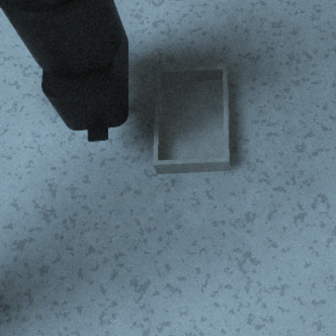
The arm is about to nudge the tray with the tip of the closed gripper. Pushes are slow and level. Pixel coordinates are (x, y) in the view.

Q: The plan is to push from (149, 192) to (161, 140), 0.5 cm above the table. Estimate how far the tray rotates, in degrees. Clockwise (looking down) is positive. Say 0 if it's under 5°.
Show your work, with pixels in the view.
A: In the view, it goes mostly up.
The center of mass is at (193, 120).
The push's line passes left of the center of mass.
Pushing up, left of the center of mass, turns it clockwise.
Answer: 19
